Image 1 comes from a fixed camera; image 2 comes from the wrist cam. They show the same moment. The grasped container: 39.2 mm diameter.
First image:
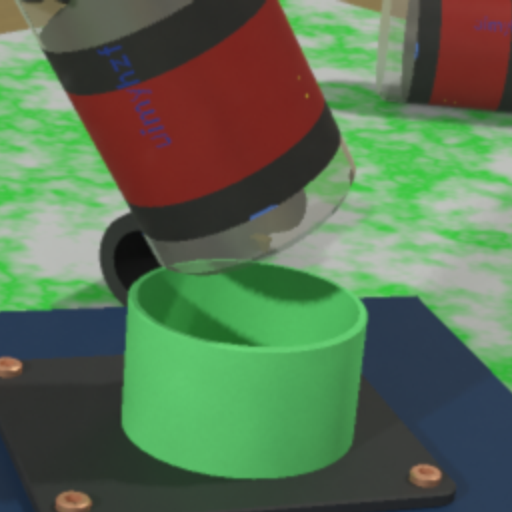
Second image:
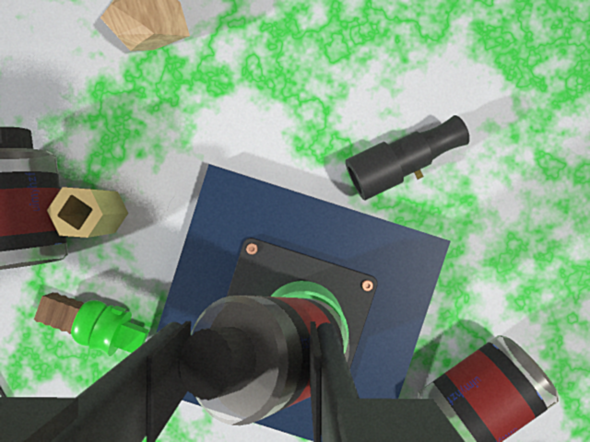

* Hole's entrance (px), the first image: (248, 302)
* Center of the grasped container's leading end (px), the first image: (260, 218)
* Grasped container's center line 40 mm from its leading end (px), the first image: (159, 20)
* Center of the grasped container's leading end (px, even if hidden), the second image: (308, 343)
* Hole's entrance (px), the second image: (303, 336)
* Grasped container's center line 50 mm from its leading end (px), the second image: (243, 356)
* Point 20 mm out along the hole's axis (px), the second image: (303, 351)
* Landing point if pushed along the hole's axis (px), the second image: (307, 332)
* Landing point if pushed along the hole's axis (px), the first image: (253, 297)
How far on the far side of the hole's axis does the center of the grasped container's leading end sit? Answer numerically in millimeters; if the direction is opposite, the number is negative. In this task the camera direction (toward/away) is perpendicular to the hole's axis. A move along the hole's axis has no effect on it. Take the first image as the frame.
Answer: 2.6
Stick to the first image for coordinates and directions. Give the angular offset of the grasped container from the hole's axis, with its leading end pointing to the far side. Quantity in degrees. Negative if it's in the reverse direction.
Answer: 6.5
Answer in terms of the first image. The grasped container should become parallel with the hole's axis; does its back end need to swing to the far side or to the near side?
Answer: Far side
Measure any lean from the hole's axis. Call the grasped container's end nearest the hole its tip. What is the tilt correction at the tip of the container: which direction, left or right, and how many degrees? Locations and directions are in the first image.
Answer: Left, 29.6°
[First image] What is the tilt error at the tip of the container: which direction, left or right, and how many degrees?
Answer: Right, 29.6°
